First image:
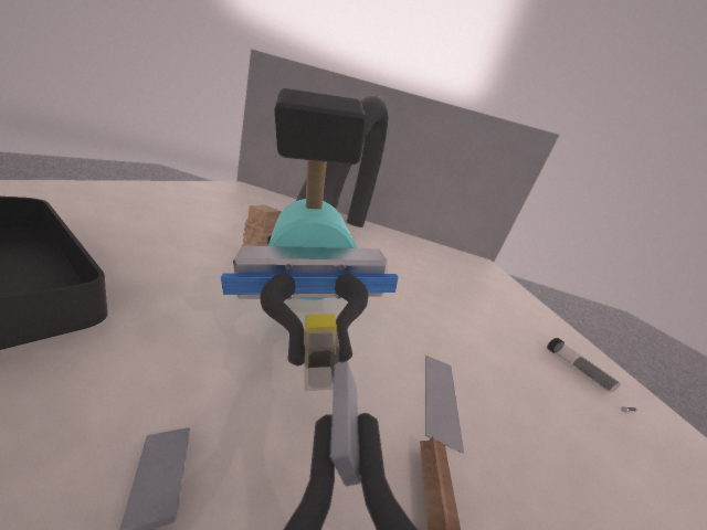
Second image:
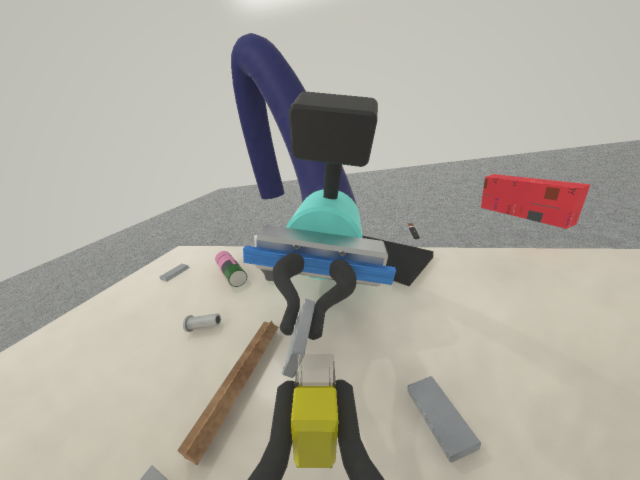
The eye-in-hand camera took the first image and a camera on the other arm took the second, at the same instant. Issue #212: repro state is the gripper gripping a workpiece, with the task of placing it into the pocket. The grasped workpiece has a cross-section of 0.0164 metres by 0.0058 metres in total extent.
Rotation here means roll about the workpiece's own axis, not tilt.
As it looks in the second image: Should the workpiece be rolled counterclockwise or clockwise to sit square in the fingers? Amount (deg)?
counterclockwise, 13°
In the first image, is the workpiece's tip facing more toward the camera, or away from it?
away
